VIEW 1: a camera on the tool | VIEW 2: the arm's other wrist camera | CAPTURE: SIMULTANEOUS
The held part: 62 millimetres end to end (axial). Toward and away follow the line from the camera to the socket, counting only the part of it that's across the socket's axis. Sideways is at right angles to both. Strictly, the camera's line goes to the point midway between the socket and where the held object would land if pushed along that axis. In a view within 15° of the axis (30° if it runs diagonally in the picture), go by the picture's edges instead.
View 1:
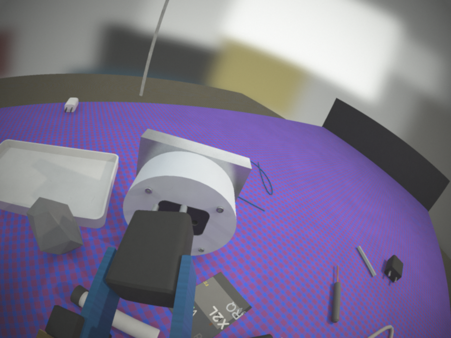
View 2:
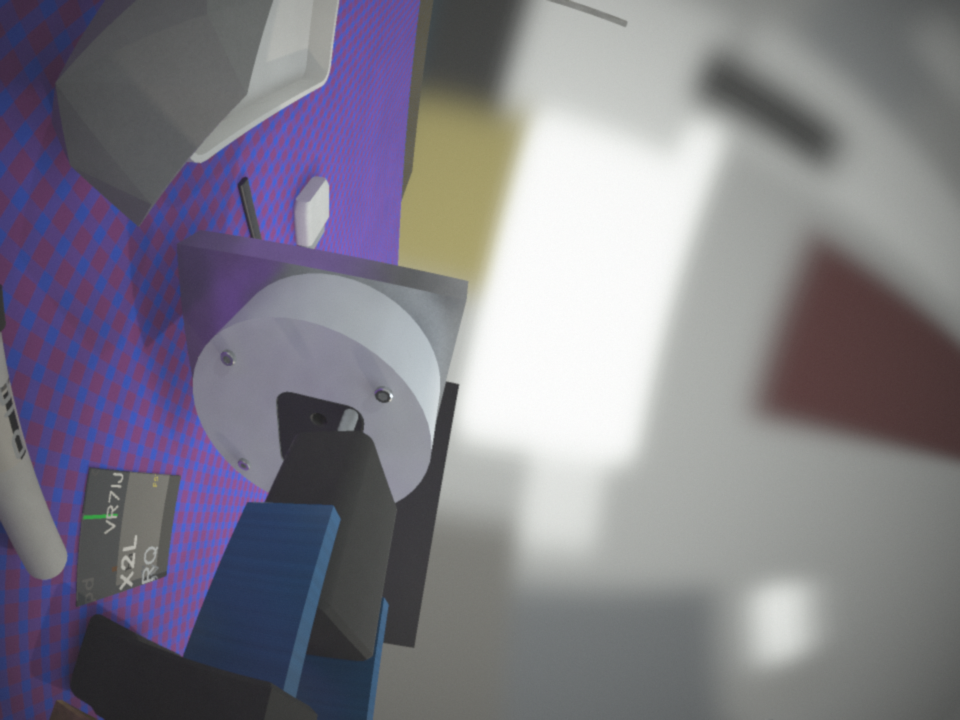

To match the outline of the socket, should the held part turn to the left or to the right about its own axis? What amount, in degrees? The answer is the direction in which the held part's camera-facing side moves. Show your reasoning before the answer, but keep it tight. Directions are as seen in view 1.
Across its leading end, its midline runs from [153, 205] to [187, 206]
Matched to the socket, that would run from [152, 201] to [187, 211]
So it's rolled about 19° to the left
Answer: Right, 19 degrees

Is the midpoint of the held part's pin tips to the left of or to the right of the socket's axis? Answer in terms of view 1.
Left

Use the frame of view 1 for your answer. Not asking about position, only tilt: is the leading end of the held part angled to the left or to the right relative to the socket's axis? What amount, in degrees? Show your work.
Leading end at [169, 206]
50 mm back along its center line: [149, 274]
If it were straight, that would be at [151, 275]
The difference has a component of 2.4 px to the left
At about 2.09 px/mm, that's 2.4 / 2.09 = 1.1 mm
Its back end leans asin(1.1 / 50) = 1° that way, so its leading end points to the right
Answer: Right, 1 degree

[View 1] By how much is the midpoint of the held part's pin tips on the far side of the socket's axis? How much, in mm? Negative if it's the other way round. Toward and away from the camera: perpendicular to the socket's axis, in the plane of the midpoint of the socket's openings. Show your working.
View 1: leading end at [169, 206], socket at [181, 219]
View 2: leading end at [359, 438], socket at [318, 440]
Let g be the gap along the axis, d the offset away from view 1's camera, and s the offset to the right in view 1
s ≈ -9.7 mm
In view 1 it looks -6.8 mm out along the axis: 0.74 g + 0.67 d + 0.03 s = -6.8
In view 2 it looks 11.1 mm across the axis (right is positive): -0.96 d + 0.28 s = 11.1
Solving: g = 4.2 mm, d = -14.4 mm
Answer: -14.4
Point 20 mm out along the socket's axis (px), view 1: [177, 242]
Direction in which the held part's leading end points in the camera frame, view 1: [0.01, -0.53, 0.85]
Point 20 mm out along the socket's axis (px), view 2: [300, 486]
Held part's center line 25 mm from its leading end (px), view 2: [339, 501]
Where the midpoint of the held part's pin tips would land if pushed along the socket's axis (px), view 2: [362, 429]
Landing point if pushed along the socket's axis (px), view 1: [171, 202]

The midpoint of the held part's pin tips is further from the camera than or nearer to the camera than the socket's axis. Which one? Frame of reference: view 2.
Nearer

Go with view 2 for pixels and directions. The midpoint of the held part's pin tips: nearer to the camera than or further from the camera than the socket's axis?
Nearer
